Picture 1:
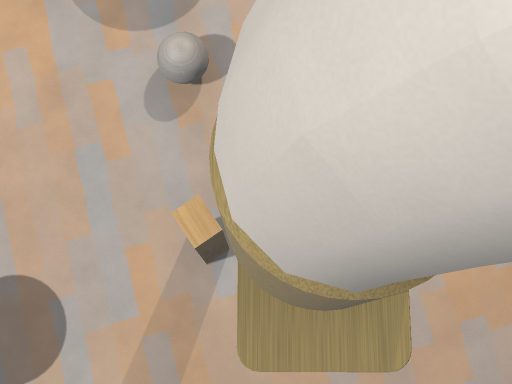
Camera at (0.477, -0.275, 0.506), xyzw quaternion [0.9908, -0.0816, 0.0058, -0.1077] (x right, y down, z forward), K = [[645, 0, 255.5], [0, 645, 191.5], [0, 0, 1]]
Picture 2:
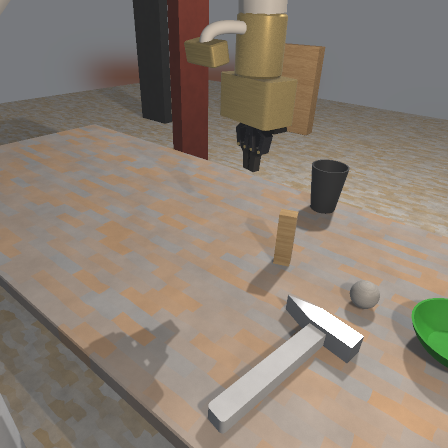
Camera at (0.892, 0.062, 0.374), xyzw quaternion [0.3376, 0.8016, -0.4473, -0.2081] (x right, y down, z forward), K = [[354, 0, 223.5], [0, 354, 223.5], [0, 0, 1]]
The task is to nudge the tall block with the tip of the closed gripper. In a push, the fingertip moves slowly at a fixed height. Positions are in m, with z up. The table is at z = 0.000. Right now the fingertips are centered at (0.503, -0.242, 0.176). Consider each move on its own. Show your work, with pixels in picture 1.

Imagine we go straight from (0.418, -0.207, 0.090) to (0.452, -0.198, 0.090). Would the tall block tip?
Center of mass: (203, 232)
Path: (152, 242) to (202, 220)
The push is 0.090 m up, and the edge of the base is 0.011 m past the center of mass.
Tipping takes table friction over about 0.1, and most tables have more.
Answer: Yes.

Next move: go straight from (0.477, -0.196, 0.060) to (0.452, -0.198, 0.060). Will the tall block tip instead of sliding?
Center of mass: (203, 232)
Path: (241, 218) to (205, 228)
The push is 0.060 m up, and the edge of the base is 0.012 m past the center of mass.
Tipping takes table friction over about 0.2, and most tables have more.
Answer: Yes.
